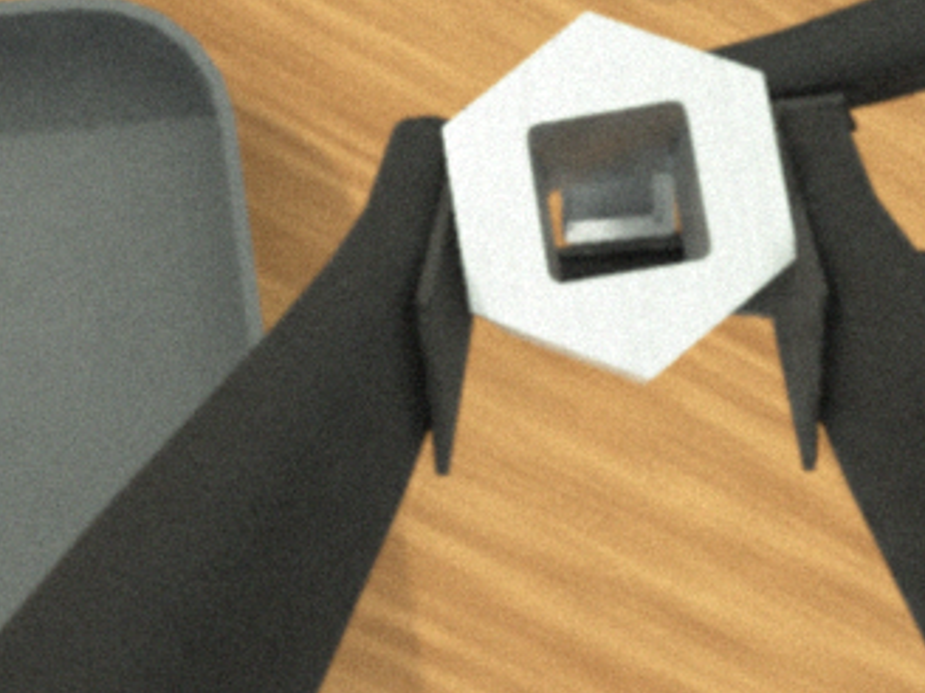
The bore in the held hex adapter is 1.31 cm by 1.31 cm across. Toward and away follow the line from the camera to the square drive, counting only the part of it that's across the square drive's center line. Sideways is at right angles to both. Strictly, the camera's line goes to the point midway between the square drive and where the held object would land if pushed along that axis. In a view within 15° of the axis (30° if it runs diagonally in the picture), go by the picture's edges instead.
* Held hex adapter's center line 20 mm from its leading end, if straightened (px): (562, 217)
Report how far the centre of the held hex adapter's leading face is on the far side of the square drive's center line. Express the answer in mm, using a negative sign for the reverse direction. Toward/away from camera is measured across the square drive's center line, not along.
-5
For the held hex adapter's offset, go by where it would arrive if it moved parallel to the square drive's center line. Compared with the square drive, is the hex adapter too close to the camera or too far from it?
Too close
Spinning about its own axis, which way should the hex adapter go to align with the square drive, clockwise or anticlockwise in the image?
It should go clockwise.
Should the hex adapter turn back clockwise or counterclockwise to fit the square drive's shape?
clockwise
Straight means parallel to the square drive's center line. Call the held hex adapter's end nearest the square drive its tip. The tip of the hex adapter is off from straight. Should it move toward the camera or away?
toward
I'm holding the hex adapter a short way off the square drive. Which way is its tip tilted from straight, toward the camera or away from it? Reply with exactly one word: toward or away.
away
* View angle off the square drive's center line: 17.8°
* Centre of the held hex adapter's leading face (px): (619, 242)
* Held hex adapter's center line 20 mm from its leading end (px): (618, 214)
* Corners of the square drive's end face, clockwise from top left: (562, 136), (655, 125), (661, 222), (566, 230)
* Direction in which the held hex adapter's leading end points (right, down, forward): [0.04, 0.15, 0.99]
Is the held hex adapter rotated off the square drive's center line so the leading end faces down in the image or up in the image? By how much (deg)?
7.4° down
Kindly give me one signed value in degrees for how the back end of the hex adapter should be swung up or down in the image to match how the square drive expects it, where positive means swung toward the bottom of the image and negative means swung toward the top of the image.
+7.4°
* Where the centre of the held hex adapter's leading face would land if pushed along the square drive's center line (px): (627, 246)
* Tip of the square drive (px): (611, 178)
